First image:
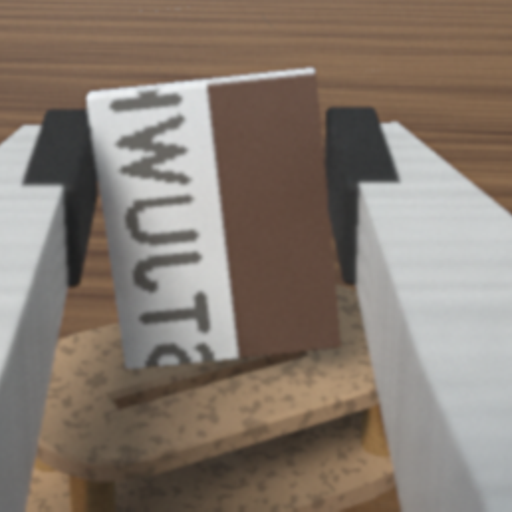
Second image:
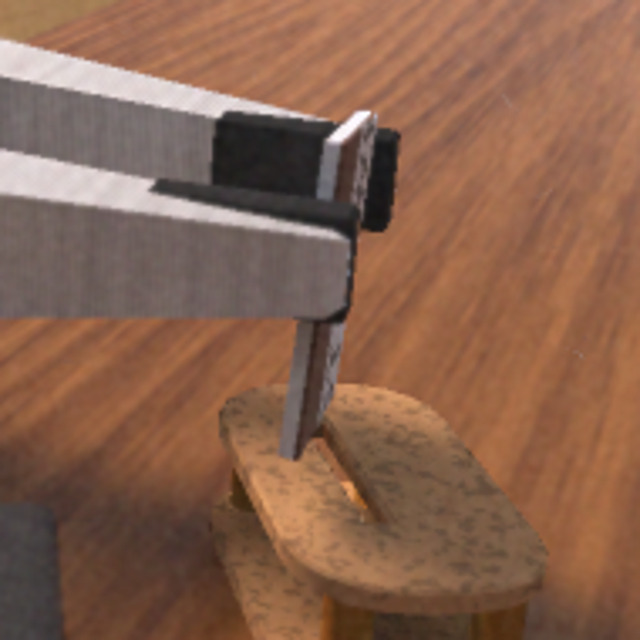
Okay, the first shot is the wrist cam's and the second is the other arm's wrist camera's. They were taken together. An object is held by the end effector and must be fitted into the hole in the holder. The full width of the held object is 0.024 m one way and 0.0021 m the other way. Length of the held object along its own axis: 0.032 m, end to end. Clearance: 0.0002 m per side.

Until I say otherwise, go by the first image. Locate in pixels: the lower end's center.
(233, 354)

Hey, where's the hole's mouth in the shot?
(213, 372)

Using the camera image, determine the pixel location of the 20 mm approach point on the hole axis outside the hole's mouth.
(212, 216)

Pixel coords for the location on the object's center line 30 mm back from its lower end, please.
(203, 99)

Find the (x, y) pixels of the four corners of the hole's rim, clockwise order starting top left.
(111, 394), (300, 342), (310, 352), (119, 406)

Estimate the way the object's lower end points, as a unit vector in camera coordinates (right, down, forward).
[0.11, 0.96, 0.26]

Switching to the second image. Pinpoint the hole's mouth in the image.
(345, 466)

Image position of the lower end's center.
(307, 425)

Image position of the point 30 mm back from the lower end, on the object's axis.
(350, 144)

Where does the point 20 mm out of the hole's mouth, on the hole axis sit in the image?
(362, 289)

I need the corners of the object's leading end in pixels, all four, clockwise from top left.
(315, 391), (334, 395), (298, 462), (277, 458)

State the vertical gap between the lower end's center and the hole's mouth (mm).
5.0 mm

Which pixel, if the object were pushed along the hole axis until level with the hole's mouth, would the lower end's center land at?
(303, 468)

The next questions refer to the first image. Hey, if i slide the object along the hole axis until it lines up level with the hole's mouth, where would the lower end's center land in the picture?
(233, 393)

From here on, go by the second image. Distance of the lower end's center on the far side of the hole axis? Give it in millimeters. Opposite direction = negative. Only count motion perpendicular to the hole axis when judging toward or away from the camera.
-1.7

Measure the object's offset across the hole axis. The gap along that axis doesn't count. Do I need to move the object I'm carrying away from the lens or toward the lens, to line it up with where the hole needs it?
I need to move it away from the lens.

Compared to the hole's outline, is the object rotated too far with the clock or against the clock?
with

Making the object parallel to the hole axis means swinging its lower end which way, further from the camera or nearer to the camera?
further

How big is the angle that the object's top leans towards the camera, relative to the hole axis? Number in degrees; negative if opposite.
-6

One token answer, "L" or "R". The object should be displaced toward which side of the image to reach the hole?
R

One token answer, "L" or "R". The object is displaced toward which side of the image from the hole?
L

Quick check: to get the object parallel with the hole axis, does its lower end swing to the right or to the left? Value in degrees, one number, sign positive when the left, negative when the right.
-3

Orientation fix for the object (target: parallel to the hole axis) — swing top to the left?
yes

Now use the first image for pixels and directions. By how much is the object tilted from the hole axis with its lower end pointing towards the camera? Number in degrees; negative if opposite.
2
